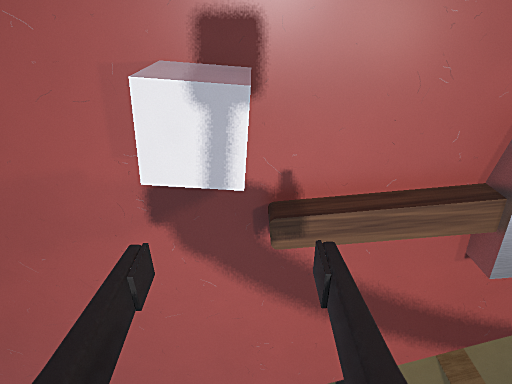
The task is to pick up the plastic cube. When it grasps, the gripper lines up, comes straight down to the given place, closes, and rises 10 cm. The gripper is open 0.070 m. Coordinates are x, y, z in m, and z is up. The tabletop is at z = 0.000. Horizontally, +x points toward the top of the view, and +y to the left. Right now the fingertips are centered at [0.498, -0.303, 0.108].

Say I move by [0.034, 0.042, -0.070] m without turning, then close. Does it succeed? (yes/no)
no

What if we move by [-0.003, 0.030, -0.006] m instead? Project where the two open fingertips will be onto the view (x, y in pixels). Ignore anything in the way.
[91, 255] and [245, 252]

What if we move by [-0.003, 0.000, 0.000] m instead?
[153, 263] and [313, 261]

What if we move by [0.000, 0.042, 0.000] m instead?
[54, 259] and [217, 256]

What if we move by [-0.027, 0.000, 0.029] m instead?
[142, 361] and [320, 358]

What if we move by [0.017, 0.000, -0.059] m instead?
[175, 165] and [299, 163]

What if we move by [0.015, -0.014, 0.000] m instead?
[181, 230] and [352, 227]

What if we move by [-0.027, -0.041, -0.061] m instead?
[249, 227] and [358, 225]

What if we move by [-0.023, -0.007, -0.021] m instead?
[183, 266] and [317, 264]
